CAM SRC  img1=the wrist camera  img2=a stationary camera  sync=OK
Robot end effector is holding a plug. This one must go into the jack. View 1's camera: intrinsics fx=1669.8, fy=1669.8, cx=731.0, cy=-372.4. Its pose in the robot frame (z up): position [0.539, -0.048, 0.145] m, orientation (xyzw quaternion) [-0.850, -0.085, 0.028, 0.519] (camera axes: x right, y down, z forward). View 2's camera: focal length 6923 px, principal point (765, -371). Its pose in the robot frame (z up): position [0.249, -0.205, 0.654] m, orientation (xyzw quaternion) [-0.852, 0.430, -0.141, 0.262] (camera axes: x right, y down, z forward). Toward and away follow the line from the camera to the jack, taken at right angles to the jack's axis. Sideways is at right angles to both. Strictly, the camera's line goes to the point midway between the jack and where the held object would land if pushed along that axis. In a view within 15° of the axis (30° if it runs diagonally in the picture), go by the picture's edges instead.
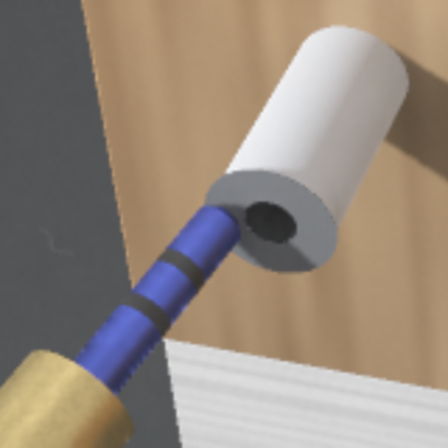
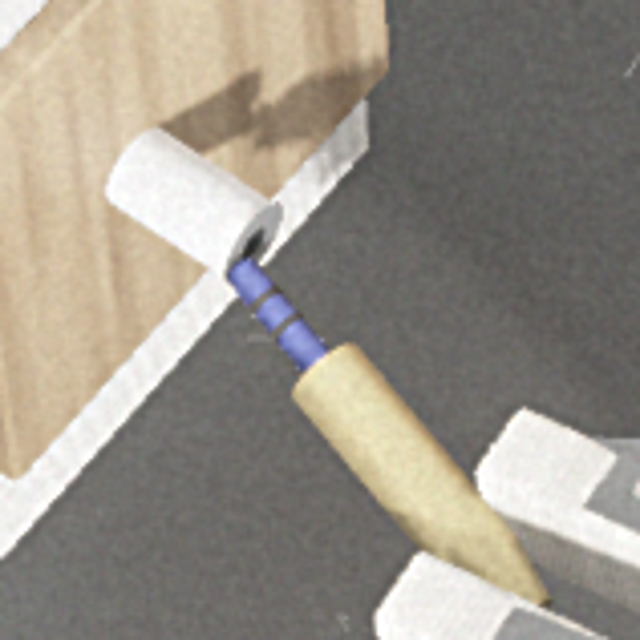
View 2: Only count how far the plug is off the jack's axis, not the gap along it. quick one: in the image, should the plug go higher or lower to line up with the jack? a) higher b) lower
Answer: a

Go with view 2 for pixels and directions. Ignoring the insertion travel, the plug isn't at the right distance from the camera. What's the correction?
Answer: Move it farther from the camera.

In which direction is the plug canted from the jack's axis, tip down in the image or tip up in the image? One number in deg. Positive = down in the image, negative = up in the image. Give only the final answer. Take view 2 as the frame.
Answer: -16
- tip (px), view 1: (224, 218)
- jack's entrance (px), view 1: (271, 221)
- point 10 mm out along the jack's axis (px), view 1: (204, 342)
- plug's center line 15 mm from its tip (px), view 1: (68, 409)
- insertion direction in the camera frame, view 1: [0.17, -0.45, 0.88]
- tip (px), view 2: (237, 266)
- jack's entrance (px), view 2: (253, 243)
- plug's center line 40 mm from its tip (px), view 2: (489, 568)
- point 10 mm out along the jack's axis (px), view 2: (333, 295)
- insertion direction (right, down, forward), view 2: [-0.81, -0.49, 0.32]
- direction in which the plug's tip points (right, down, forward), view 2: [-0.63, -0.70, 0.32]
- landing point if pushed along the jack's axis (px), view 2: (233, 264)
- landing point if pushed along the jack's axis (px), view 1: (227, 212)
